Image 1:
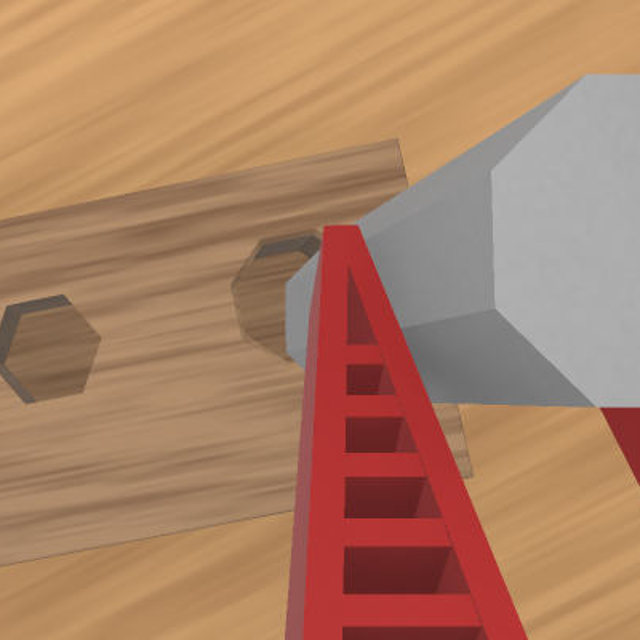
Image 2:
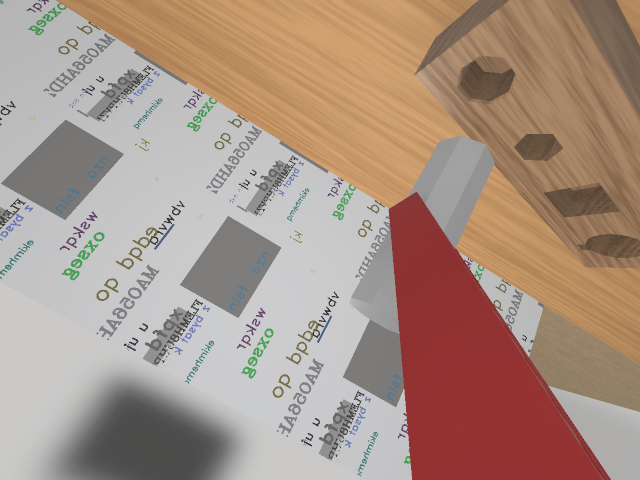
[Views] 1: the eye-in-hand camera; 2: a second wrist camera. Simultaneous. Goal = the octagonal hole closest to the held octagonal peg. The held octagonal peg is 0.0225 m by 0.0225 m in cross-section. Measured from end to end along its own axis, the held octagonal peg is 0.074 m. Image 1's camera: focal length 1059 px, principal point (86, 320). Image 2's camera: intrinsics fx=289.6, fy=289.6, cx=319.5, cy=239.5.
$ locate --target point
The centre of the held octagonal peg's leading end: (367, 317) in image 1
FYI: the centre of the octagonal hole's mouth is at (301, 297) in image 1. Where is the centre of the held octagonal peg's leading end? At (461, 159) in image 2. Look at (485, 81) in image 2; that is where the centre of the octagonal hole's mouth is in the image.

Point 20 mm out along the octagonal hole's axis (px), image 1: (317, 287)
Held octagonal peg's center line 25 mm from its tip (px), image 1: (426, 302)
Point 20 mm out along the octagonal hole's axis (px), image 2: (471, 110)
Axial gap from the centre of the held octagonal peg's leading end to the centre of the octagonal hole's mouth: 54 mm
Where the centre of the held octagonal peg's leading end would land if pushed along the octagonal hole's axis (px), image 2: (501, 71)
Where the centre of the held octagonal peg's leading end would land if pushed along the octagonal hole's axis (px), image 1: (310, 339)

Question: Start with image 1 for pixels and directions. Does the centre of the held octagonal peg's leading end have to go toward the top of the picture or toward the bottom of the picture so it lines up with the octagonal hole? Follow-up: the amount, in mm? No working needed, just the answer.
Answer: Up, 8 mm

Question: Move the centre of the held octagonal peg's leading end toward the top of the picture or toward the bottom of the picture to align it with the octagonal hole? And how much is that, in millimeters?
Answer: Up, 8 mm

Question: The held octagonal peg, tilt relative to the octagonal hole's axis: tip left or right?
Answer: Left

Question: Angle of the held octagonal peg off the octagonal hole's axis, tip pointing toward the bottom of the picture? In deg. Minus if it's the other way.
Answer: 0

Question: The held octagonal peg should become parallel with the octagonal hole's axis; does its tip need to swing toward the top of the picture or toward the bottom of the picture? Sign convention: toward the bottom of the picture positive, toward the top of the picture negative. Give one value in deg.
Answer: 0

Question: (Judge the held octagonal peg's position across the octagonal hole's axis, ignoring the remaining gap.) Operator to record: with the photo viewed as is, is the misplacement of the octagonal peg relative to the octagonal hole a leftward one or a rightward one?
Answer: Rightward

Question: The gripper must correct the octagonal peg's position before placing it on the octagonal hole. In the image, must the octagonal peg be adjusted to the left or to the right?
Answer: To the left

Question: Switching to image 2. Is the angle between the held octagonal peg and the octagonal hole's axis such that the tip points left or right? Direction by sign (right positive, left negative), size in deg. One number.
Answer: 2
